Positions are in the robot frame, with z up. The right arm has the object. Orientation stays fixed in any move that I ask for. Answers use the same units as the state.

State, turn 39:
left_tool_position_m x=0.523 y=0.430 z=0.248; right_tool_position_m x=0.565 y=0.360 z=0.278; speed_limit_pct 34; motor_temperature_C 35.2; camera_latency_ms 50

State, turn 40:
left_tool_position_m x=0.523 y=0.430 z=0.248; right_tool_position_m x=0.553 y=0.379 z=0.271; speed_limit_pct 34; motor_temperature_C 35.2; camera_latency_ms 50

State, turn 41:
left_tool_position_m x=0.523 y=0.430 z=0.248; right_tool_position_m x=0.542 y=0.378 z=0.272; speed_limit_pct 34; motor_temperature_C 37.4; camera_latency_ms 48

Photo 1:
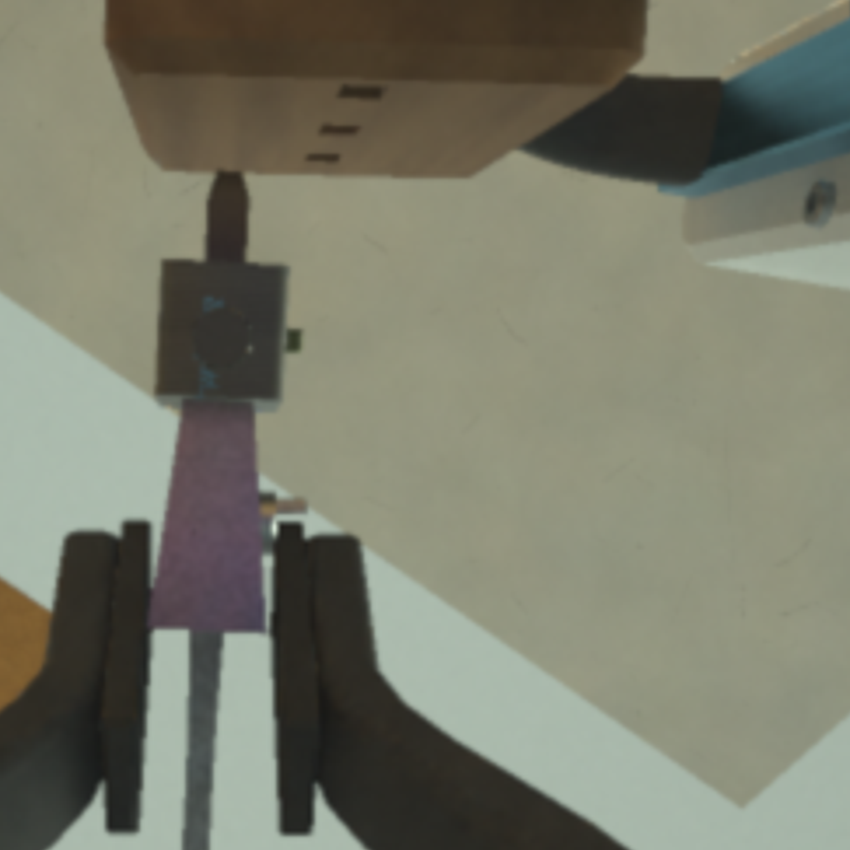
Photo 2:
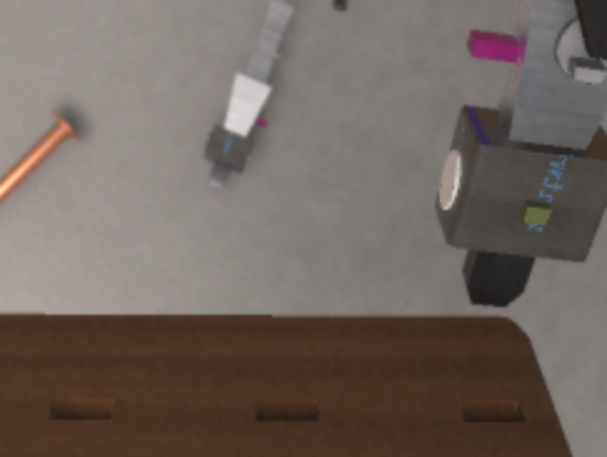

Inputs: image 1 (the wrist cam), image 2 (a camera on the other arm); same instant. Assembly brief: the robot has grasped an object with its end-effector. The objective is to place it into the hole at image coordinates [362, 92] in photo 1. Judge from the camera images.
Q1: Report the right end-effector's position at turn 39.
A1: x=0.565 y=0.360 z=0.278
